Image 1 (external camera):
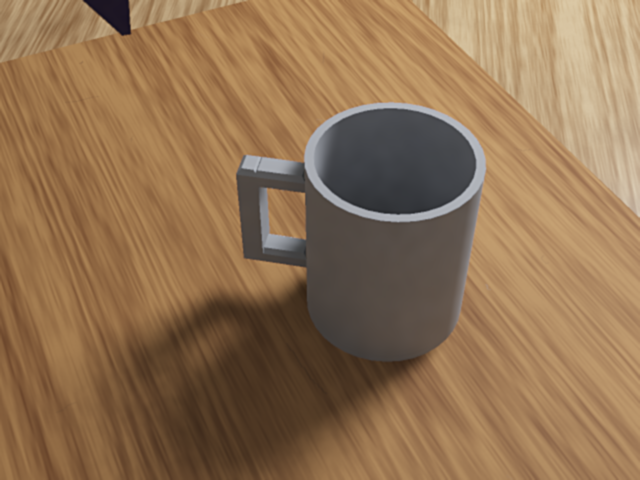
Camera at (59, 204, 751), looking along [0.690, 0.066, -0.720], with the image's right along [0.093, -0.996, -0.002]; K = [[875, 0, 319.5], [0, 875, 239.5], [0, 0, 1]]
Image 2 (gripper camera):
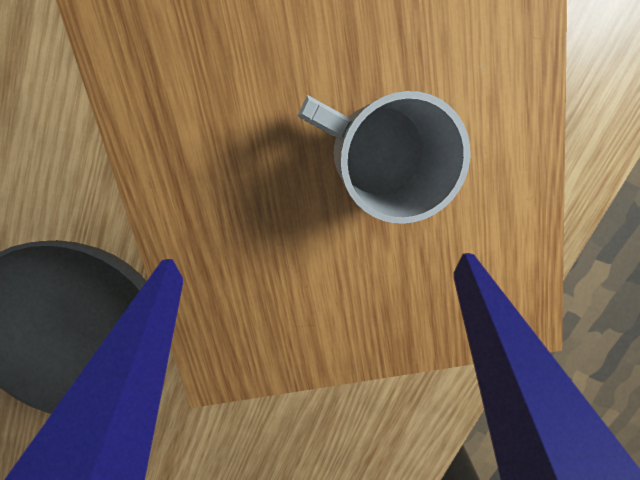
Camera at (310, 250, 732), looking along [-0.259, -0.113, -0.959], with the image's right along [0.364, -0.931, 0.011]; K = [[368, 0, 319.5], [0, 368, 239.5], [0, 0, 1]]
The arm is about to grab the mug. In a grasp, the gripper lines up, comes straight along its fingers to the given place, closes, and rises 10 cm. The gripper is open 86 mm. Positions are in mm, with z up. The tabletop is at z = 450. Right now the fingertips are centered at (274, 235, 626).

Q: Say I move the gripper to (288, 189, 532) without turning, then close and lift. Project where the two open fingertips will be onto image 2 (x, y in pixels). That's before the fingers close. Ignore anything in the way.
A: (326, 213) and (480, 210)

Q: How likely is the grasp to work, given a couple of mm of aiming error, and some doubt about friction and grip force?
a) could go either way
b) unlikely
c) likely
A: b

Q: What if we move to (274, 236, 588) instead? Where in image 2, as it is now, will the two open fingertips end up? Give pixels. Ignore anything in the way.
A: (207, 234) and (420, 229)

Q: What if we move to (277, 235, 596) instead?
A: (207, 234) and (432, 230)

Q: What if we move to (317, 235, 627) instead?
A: (218, 132) and (531, 126)

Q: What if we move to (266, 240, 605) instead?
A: (179, 262) and (415, 257)

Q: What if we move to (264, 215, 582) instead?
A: (251, 267) and (450, 263)

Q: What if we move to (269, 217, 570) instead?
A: (255, 246) and (442, 242)

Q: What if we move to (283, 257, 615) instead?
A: (131, 207) and (398, 202)
